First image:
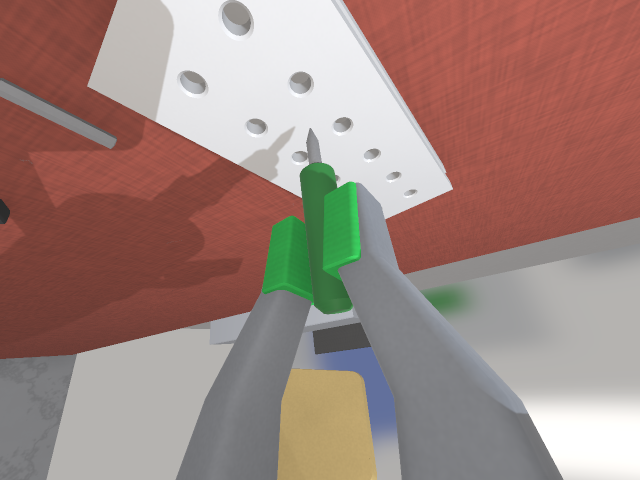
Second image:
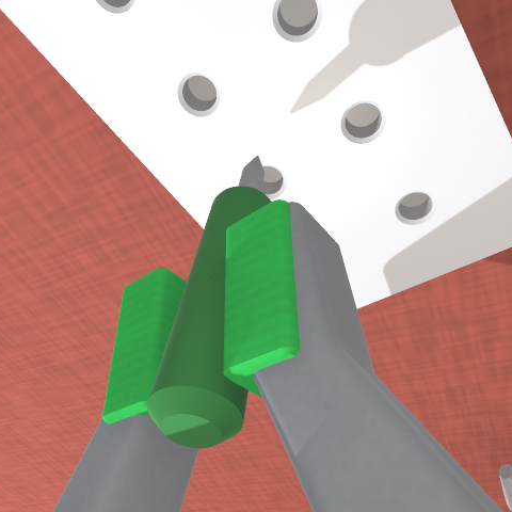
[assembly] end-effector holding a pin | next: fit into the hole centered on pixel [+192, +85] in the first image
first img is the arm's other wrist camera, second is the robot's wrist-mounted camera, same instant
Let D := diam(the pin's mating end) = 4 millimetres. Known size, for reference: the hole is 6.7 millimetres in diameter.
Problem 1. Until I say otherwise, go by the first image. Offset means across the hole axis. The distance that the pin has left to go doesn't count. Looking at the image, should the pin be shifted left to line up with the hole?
Yes

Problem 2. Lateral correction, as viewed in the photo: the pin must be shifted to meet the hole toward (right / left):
Left

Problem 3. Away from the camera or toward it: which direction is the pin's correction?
Toward the camera.

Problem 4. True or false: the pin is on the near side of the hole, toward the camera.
False
